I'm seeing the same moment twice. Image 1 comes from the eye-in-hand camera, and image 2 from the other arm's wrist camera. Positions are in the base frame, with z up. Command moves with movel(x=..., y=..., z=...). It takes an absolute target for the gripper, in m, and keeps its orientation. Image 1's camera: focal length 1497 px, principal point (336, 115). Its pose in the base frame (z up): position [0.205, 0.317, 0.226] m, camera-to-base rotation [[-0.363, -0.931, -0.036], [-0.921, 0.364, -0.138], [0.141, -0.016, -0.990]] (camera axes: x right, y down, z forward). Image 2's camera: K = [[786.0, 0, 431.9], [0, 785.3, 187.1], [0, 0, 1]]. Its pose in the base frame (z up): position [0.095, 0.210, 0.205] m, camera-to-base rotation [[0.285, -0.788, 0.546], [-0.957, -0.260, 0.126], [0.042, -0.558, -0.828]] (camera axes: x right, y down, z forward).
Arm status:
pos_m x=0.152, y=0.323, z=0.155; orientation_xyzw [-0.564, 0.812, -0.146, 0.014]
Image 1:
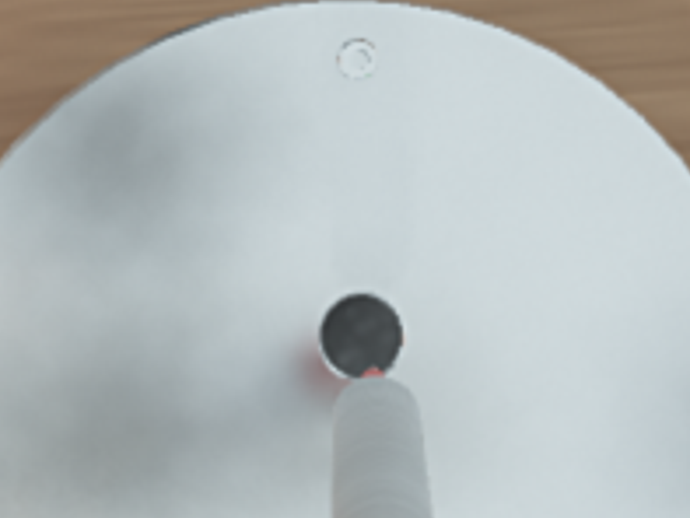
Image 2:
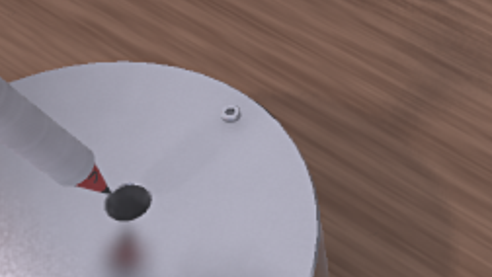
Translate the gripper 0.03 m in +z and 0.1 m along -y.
movel(x=0.152, y=0.223, z=0.185)
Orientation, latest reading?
[-0.564, 0.812, -0.146, 0.014]
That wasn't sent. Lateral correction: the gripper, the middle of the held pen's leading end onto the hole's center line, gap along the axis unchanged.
movel(x=0.155, y=0.322, z=0.155)
